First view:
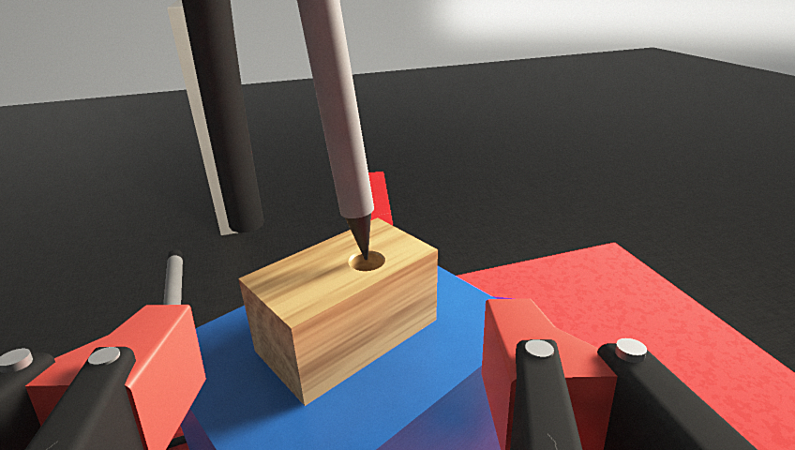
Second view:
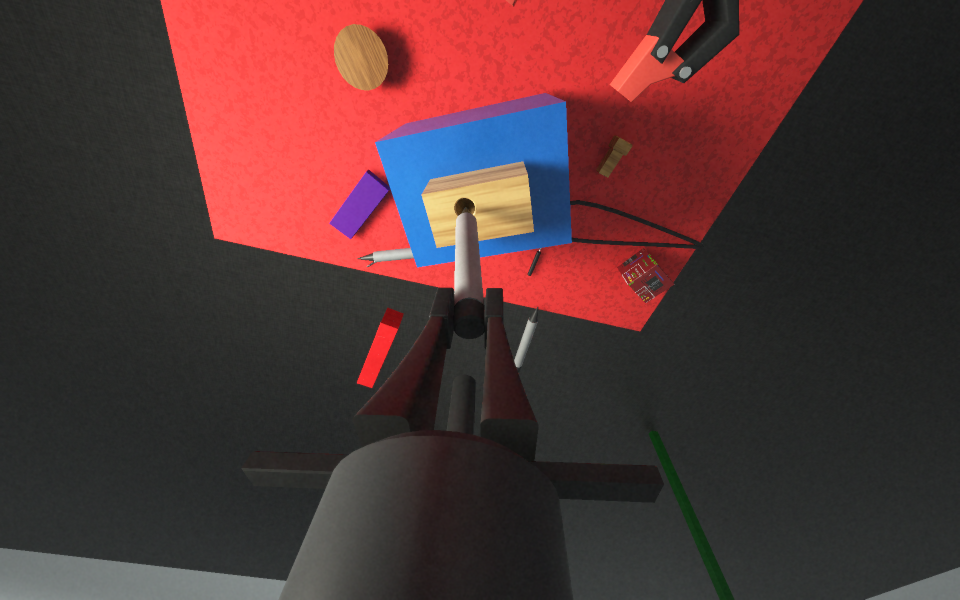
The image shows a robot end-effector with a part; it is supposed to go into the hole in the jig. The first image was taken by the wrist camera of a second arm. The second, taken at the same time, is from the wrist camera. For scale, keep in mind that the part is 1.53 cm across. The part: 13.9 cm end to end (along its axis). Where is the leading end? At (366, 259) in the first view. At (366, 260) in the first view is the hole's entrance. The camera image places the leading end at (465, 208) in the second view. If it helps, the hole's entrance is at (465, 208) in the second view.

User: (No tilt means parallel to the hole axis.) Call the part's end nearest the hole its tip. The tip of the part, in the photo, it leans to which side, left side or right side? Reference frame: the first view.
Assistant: right
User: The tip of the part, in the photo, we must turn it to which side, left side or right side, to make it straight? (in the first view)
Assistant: left
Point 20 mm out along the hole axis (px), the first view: (364, 224)
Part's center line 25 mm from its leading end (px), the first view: (357, 212)
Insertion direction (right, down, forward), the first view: [0.02, 0.87, 0.49]
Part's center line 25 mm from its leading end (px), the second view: (466, 221)
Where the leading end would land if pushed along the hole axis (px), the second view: (465, 207)
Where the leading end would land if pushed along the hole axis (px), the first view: (366, 261)
